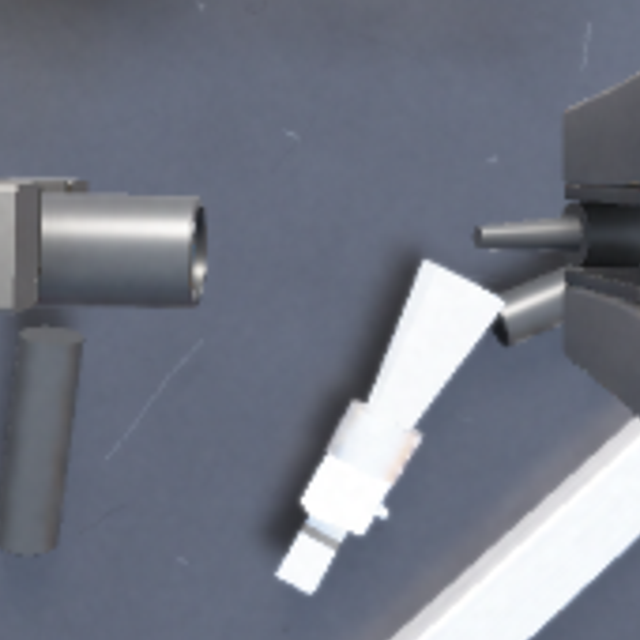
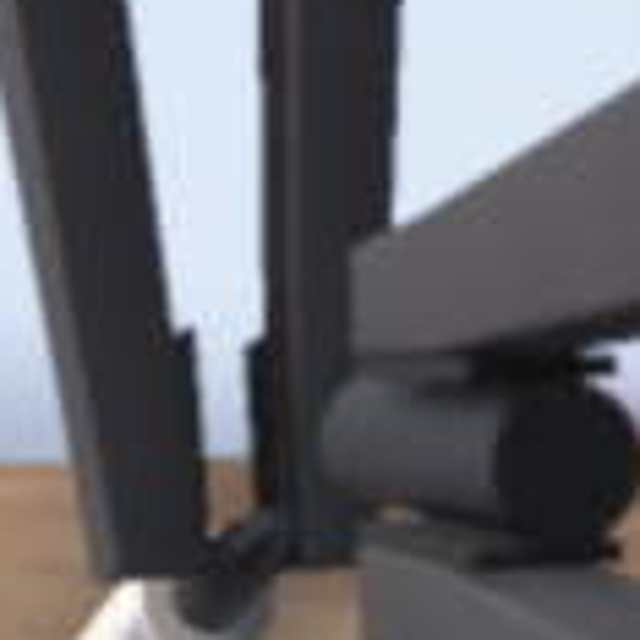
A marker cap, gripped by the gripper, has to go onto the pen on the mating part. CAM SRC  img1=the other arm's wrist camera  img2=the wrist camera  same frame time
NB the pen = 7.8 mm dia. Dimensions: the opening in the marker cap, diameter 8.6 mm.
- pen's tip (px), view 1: (477, 237)
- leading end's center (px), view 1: (199, 252)
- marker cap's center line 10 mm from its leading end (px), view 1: (88, 250)
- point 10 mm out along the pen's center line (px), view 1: (383, 240)
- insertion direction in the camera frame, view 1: [0.88, -0.01, 0.48]
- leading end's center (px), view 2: (382, 439)
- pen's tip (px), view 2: (280, 520)
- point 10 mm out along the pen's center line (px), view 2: (310, 488)
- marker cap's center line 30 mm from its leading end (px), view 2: (523, 457)
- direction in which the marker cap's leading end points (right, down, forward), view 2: [-0.31, -0.01, 0.95]
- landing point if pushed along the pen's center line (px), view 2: (288, 535)
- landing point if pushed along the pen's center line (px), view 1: (472, 242)

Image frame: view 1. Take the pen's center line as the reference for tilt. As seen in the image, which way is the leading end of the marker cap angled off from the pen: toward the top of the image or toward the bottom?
bottom

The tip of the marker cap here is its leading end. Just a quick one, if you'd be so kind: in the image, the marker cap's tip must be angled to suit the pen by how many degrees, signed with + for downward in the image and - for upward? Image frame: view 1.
-3°

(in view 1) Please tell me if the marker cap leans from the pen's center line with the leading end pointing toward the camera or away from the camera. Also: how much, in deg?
toward, 20 degrees

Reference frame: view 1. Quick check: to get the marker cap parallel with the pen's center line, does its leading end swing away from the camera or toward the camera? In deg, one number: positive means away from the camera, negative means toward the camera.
20

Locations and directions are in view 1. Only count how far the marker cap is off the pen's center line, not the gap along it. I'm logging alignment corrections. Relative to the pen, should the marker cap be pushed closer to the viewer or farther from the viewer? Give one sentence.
It should be pushed closer to the viewer.

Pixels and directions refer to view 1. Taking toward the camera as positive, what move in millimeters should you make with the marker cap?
1 mm

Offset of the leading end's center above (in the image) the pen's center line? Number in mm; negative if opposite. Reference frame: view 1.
-1

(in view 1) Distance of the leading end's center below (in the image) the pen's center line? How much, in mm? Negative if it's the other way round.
1

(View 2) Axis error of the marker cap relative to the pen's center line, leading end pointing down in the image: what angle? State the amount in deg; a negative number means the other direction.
-21
